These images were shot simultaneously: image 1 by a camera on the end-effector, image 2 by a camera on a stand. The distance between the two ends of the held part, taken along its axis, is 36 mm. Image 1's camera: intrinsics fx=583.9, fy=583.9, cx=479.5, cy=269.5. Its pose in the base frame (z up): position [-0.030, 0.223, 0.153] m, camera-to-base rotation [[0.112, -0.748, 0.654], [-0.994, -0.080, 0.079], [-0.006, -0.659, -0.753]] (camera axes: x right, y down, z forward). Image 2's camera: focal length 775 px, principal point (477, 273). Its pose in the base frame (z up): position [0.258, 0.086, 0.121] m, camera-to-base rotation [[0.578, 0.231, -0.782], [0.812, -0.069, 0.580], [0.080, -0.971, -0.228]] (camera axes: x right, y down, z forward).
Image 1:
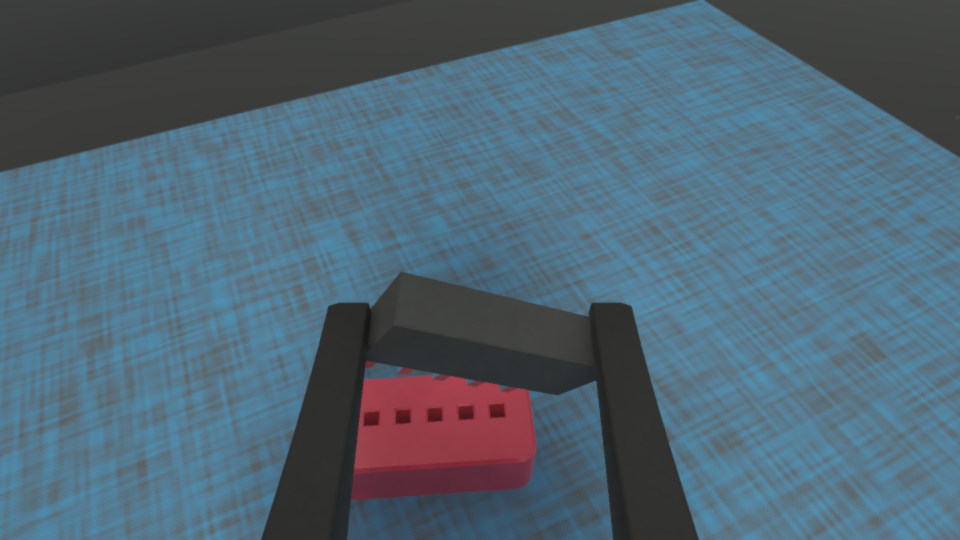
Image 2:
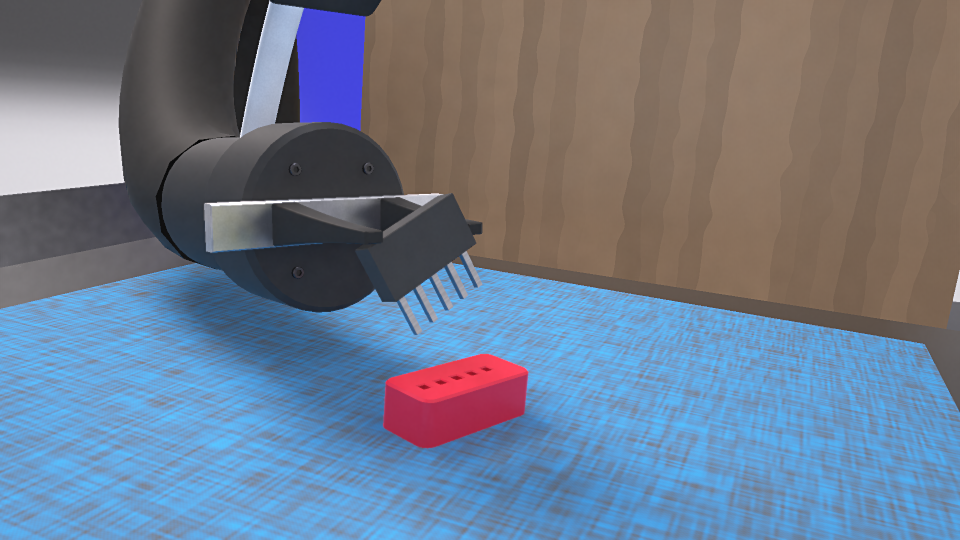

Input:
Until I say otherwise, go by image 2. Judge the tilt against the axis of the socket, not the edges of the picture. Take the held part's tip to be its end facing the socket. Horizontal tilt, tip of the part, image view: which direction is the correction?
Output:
Left
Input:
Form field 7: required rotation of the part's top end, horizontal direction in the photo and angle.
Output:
Right, 29°
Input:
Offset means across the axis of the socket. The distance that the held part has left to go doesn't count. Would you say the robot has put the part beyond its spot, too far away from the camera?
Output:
Yes
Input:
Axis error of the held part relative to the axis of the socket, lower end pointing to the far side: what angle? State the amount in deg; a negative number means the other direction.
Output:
+6
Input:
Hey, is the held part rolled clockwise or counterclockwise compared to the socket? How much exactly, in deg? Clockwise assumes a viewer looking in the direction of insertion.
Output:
4° clockwise
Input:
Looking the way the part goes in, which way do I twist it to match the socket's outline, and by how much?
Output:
Counterclockwise, 4°
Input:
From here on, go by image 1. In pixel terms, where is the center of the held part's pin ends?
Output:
(437, 374)
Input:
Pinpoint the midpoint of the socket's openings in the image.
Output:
(434, 413)
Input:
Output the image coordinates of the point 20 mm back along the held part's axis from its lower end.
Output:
(475, 350)
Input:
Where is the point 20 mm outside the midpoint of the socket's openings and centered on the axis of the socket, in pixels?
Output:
(428, 372)
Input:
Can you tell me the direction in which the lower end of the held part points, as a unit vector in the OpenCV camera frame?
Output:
[-0.42, 0.38, 0.83]
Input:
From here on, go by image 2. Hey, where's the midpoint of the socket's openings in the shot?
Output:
(456, 376)
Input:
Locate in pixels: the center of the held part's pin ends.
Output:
(449, 308)
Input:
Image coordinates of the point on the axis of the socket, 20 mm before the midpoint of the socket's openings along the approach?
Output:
(460, 325)
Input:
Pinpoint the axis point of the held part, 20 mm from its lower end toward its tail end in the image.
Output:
(425, 261)
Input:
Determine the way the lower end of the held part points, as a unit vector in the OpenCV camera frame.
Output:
[0.42, 0.86, 0.29]
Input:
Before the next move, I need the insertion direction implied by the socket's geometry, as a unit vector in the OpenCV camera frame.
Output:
[-0.08, 0.97, 0.23]
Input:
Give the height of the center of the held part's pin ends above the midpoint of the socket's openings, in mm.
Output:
25.6
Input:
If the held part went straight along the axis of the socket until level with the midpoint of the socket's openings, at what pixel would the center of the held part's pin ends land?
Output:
(444, 374)
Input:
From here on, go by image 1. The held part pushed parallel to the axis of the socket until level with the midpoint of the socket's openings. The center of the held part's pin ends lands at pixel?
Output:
(444, 428)
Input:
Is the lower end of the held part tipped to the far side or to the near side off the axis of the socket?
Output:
Far side
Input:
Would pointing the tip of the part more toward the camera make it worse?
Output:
No
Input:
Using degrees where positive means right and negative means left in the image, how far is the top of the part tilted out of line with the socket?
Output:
22°
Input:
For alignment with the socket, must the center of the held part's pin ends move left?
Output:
Yes
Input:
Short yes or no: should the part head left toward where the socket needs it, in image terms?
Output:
Yes
